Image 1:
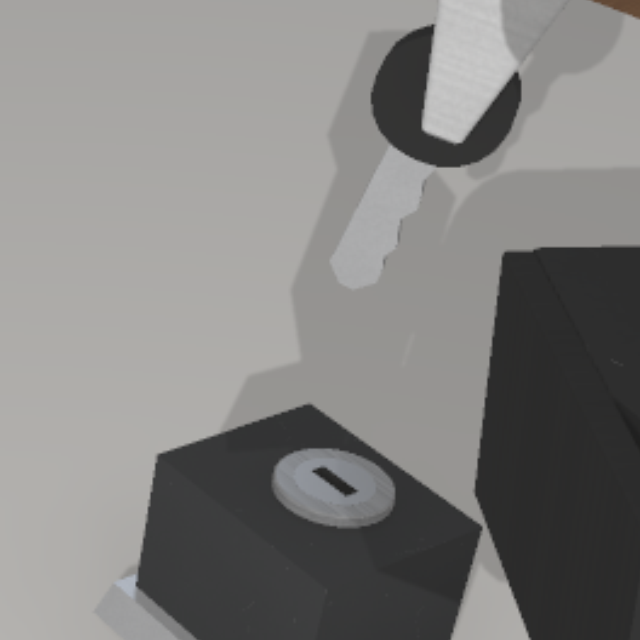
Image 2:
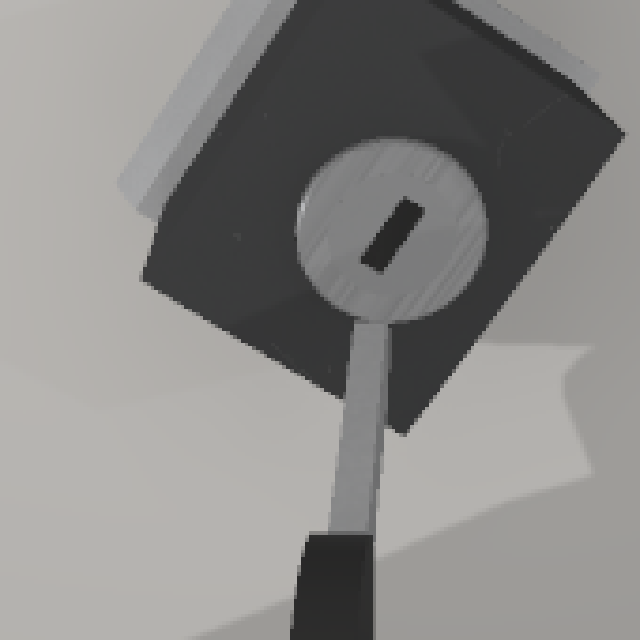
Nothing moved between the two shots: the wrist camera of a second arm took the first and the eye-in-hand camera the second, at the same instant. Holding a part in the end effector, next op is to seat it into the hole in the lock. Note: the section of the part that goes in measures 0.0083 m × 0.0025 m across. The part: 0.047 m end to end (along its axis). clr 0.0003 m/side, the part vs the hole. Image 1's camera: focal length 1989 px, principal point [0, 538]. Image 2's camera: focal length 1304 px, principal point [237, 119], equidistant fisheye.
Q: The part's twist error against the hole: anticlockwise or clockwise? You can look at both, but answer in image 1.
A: The twist error is anticlockwise.
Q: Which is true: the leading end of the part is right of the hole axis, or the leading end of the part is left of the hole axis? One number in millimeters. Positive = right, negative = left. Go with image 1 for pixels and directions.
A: -5
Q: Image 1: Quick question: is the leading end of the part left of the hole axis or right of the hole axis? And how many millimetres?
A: left, 5 mm
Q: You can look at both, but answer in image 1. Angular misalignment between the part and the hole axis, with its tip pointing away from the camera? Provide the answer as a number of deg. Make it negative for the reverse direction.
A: 8
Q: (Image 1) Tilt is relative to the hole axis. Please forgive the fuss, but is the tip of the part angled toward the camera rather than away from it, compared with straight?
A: No
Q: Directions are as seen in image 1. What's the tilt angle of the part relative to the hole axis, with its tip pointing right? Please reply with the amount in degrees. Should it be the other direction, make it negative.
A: -13
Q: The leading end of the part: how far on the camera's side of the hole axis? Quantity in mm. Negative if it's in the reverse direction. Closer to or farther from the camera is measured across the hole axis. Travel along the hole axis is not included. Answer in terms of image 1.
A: 4
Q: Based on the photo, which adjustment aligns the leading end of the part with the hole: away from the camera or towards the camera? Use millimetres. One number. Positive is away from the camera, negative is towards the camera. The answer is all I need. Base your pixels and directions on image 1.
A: 4
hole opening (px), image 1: [334, 481]
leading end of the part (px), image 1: [347, 282]
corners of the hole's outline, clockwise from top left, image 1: [310, 470], [323, 466], [359, 492], [346, 496]
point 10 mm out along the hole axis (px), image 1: [345, 432]
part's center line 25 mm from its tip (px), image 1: [412, 159]
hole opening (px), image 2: [392, 235]
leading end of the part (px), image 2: [373, 340]
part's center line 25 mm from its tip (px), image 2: [349, 569]
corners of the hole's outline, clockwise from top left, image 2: [403, 195], [426, 210], [381, 274], [358, 260]
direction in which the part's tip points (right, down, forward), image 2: [0.15, -0.46, 0.88]
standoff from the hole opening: 40 mm
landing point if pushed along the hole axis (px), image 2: [352, 196]
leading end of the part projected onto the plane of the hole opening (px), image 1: [303, 487]
